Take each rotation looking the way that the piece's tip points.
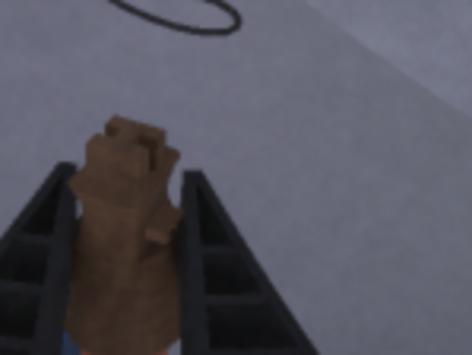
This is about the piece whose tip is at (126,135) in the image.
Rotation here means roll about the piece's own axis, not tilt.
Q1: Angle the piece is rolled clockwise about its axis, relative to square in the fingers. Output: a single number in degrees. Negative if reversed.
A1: -25
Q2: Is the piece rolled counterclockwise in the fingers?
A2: yes
